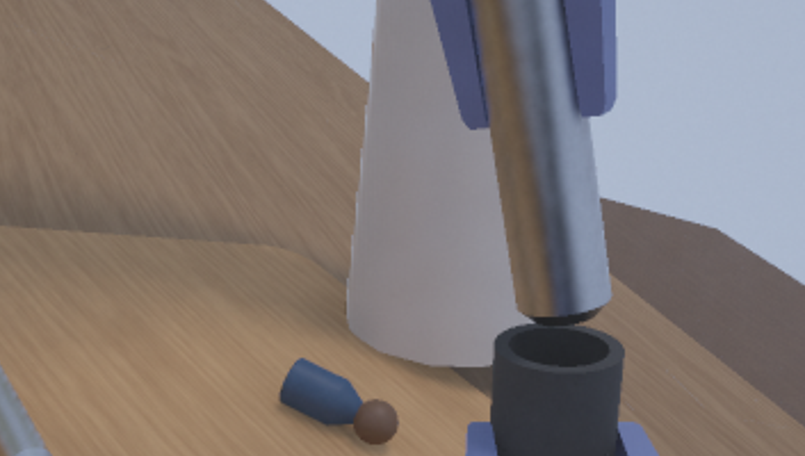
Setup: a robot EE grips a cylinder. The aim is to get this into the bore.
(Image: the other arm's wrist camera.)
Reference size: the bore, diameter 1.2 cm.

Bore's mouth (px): (558, 346)
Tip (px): (565, 315)
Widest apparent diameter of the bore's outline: 101 px
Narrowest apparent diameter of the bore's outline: 38 px
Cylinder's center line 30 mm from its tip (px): (531, 65)
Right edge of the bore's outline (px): (609, 350)
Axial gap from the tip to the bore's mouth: 3.3 mm
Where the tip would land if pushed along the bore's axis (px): (563, 341)
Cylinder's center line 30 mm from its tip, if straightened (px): (584, 63)

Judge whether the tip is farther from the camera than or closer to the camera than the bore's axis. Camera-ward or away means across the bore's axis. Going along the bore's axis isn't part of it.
Farther

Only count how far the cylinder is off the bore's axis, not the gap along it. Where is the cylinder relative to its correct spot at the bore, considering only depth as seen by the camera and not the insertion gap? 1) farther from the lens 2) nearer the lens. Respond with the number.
1

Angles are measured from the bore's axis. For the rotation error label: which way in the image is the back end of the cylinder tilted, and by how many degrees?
Left, 11°

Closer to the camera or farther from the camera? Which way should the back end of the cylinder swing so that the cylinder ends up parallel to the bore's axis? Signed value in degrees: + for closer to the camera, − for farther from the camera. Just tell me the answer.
3

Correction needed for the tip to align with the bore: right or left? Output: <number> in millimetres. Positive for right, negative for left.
-0.5
